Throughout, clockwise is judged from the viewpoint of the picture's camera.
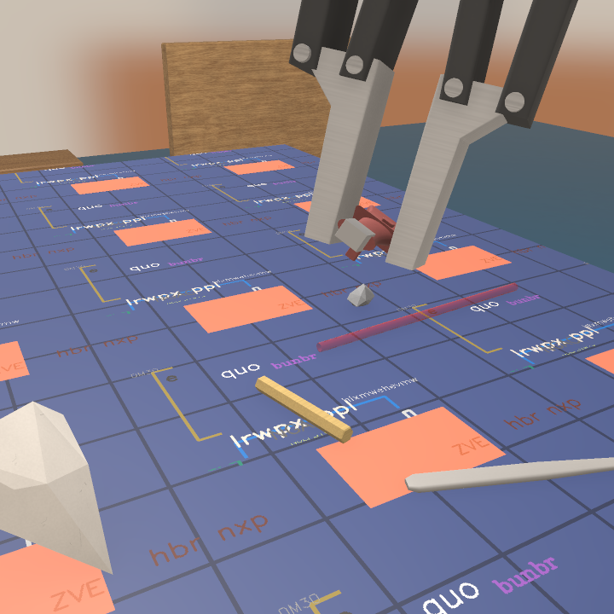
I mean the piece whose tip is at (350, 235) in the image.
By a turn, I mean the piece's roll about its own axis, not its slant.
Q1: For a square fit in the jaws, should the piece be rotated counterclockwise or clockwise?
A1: Counterclockwise
